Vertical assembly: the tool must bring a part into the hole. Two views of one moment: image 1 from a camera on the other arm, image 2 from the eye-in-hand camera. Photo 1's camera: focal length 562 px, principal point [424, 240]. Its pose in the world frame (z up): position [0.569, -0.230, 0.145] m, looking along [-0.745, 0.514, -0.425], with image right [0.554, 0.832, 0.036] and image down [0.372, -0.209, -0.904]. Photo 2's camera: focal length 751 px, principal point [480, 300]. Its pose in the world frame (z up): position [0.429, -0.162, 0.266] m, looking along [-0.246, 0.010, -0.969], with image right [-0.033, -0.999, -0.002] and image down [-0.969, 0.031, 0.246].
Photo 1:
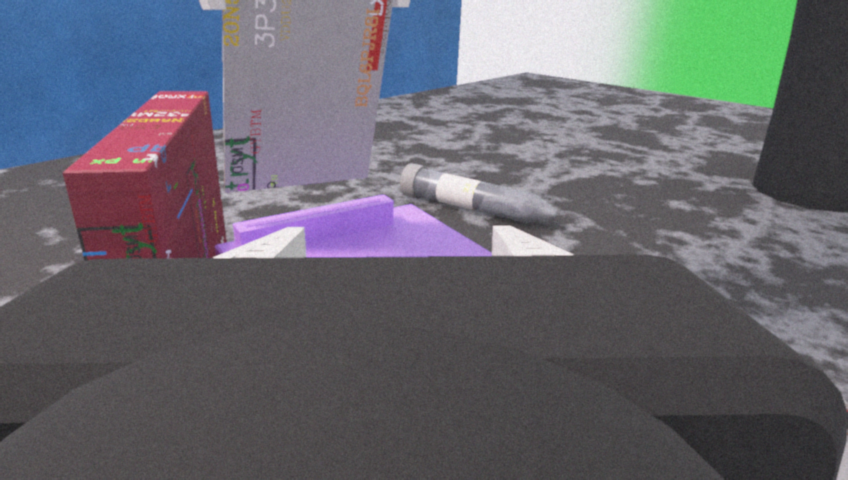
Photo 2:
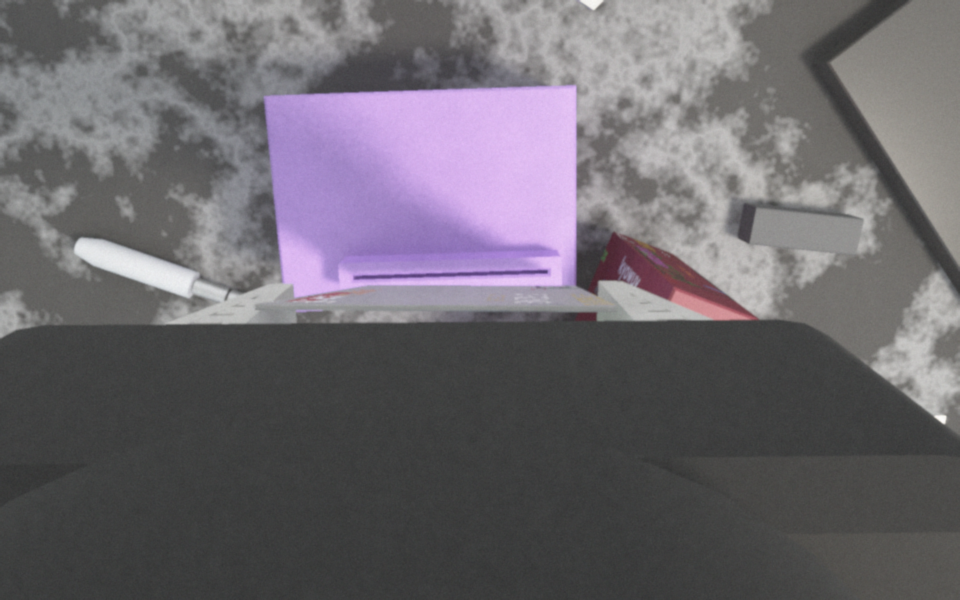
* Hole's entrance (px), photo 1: [318, 211]
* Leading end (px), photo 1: [300, 184]
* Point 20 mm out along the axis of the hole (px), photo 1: [315, 160]
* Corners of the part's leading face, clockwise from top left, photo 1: [228, 191], [363, 177], [364, 178], [229, 193]
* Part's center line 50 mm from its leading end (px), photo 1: [310, 46]
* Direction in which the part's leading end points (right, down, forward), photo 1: [-0.18, 0.82, 0.54]
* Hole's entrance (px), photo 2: [450, 275]
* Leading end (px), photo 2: [471, 286]
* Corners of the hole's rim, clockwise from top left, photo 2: [356, 275], [544, 270], [544, 274], [356, 280]
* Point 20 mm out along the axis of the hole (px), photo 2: [447, 292]
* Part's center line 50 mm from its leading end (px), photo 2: [454, 296]
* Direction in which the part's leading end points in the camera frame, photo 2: [0.05, -0.05, 1.00]
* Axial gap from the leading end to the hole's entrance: 12 mm
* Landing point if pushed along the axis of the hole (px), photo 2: [471, 277]
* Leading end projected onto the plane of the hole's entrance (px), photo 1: [302, 214]
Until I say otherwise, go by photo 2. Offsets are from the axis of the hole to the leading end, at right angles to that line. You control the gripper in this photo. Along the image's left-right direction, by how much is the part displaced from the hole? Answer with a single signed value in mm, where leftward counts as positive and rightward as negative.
-6 mm
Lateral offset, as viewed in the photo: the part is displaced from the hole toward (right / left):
Right
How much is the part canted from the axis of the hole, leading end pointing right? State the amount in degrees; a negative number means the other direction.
+3
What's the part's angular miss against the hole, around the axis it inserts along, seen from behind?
2 degrees clockwise
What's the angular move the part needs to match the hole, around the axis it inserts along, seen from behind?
2 degrees counterclockwise
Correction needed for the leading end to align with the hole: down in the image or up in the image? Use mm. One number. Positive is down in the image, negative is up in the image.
-1
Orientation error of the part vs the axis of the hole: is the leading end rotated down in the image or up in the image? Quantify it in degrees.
Down, 11°
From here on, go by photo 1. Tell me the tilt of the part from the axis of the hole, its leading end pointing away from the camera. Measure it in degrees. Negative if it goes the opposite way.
+9
